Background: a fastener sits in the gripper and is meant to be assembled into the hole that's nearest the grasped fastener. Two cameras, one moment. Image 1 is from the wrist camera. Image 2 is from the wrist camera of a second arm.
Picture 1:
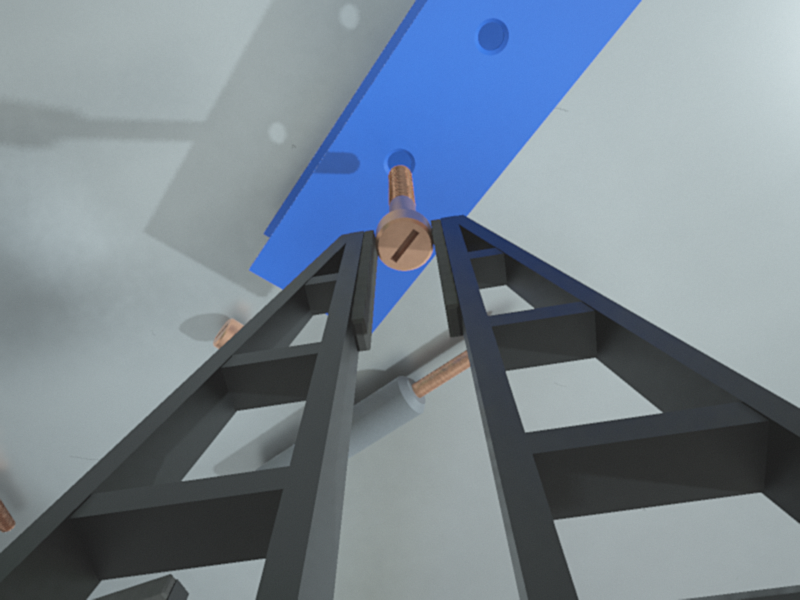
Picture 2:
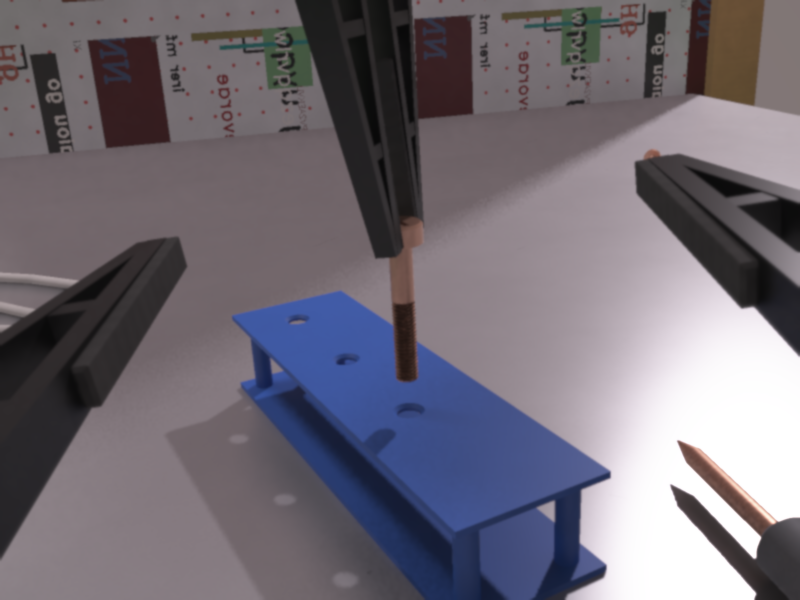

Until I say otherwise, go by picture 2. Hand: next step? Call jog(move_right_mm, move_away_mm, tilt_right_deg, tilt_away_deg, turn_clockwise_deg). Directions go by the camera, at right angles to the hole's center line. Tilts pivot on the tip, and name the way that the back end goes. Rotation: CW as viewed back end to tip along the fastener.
jog(0.0, 0.1, 0, 0, 0)
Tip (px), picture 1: (400, 176)
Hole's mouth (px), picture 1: (399, 164)
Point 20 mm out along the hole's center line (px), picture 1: (401, 196)
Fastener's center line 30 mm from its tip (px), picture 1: (403, 234)
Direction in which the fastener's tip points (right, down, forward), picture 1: [-0.02, -0.50, 0.87]
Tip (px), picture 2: (407, 377)
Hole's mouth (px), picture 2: (408, 410)
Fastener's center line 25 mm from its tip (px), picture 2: (401, 266)
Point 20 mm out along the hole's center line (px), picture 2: (404, 325)
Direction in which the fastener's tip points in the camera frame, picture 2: [0.05, 0.93, 0.36]
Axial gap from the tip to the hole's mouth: 7.9 mm
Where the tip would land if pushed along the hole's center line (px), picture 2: (408, 410)
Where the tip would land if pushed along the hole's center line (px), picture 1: (399, 164)
